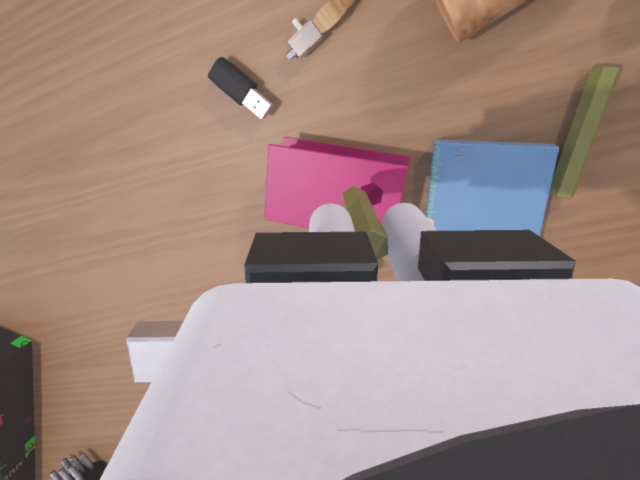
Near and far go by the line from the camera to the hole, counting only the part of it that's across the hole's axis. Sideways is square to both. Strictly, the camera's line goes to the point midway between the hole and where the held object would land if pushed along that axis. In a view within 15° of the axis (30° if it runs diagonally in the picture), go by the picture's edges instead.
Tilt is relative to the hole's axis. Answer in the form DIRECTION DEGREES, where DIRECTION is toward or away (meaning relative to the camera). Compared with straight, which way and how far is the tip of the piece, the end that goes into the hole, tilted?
away 7
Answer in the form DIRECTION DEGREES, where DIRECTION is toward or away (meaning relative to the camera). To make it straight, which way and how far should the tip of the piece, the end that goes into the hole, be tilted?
toward 7
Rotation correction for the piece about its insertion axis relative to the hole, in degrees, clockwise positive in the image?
+10
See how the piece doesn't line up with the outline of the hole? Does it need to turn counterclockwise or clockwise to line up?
clockwise
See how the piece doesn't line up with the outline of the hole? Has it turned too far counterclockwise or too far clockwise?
counterclockwise
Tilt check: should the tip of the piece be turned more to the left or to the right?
right
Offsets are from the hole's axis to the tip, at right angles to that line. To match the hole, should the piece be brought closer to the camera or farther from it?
Farther
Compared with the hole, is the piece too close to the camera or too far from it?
Too close
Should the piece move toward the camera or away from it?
away
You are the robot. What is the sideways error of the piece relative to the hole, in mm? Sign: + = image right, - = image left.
-5.9 mm
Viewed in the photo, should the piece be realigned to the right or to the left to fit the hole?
Right
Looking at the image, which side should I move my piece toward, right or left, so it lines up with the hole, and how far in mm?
Right, 5.9 mm
